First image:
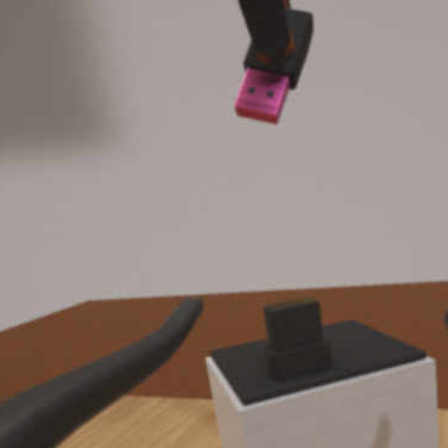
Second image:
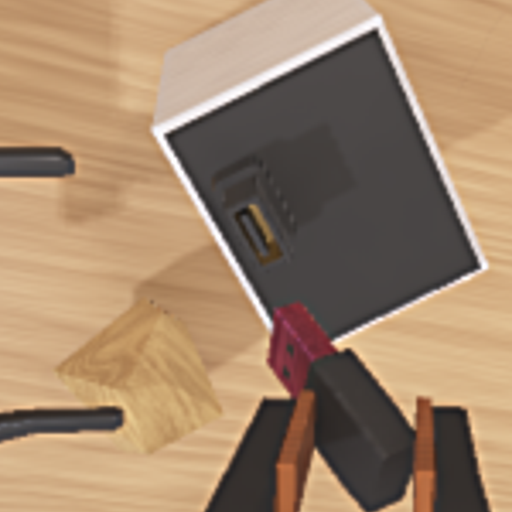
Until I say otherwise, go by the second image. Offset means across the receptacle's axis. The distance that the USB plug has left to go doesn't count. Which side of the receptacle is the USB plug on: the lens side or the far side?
the lens side
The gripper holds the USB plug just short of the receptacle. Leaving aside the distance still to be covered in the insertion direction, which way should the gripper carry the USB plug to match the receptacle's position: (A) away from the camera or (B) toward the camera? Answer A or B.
A
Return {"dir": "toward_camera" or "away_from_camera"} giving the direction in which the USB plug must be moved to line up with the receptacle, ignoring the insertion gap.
{"dir": "away_from_camera"}
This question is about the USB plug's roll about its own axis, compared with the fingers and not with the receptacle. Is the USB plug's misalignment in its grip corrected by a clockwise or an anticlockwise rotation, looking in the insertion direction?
Anticlockwise
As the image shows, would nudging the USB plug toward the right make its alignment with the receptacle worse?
Yes
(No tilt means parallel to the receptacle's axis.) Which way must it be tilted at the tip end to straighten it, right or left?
right
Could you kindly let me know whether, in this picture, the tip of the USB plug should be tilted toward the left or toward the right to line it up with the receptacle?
The tip should be tilted toward the right.
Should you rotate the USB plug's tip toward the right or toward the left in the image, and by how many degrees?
Toward the right, 23°
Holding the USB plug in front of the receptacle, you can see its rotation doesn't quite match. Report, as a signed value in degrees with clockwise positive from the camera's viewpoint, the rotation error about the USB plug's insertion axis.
+28 degrees
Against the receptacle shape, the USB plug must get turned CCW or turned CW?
CCW
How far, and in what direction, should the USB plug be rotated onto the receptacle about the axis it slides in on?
28 degrees counterclockwise
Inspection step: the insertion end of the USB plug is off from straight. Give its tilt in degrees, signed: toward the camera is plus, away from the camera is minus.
26°
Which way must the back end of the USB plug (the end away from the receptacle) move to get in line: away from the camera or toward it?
Toward it
